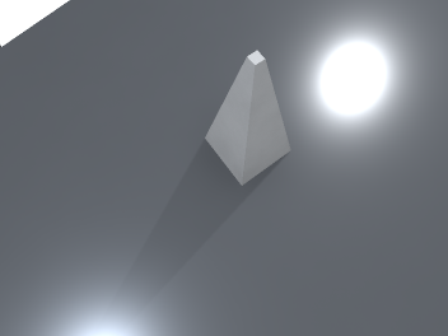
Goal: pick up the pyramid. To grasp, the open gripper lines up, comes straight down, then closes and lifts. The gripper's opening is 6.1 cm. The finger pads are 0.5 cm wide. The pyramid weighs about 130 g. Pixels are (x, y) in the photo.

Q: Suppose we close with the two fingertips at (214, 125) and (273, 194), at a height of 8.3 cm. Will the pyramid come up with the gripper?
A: No.
